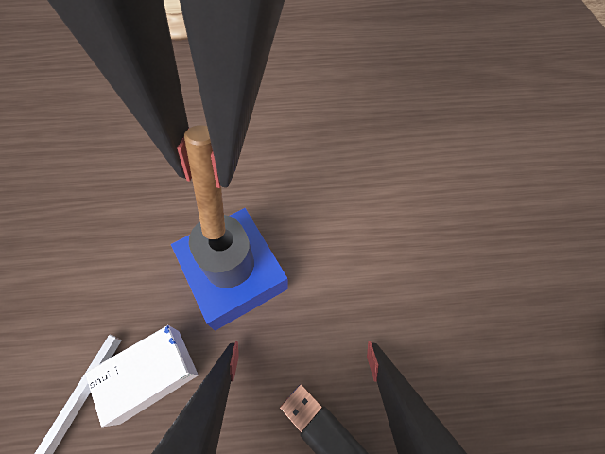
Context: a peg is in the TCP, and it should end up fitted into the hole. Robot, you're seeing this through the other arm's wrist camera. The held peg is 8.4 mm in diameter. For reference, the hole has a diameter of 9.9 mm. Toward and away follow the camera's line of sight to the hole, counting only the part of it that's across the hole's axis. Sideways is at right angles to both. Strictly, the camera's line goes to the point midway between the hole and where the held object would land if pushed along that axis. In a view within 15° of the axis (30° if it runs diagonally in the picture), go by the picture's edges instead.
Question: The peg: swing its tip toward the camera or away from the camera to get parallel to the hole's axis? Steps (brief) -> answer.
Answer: Tip at (213, 231)
30 mm back along its center line: (205, 171)
If it were straight, that would be at (192, 185)
The difference has a component of 9.8 px away from the camera
At about 2.74 px/mm, that's 9.8 / 2.74 = 3.6 mm
Its rear end leans asin(3.6 / 30) = 7° that way, so its tip points toward the camera
So: Away
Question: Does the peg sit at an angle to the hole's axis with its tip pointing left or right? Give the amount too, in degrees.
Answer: Left, 10°
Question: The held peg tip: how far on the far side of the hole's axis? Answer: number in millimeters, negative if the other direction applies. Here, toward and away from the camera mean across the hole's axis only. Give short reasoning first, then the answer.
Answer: Tip at (213, 231), hole at (220, 239)
Gap along the axis ≈ 9.4 mm
Pushed straight in, it lands at (218, 241)
Its miss has a component of 1.2 px toward the camera
Scale that way ≈ 2.25 px/mm
Offset = 1.2 / 2.25 = 0.5 mm
So: -0.5
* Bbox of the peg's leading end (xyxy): [204, 223, 223, 239]
